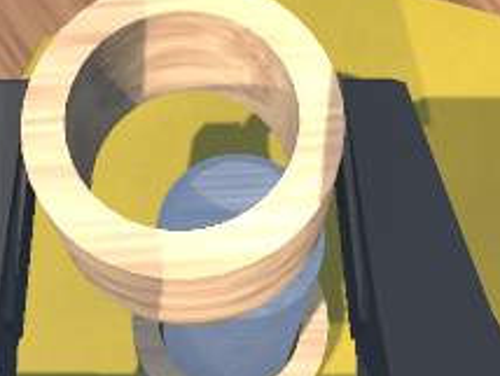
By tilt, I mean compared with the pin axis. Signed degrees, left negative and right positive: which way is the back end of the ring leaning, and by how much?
-2.4°

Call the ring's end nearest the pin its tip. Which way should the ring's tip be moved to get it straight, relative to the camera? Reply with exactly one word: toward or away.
toward

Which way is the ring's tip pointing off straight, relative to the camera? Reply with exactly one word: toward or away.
away

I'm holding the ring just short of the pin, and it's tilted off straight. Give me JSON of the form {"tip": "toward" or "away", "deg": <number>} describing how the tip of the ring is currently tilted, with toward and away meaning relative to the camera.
{"tip": "away", "deg": 3.7}

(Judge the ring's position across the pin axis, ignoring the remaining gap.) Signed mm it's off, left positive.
6.2 mm
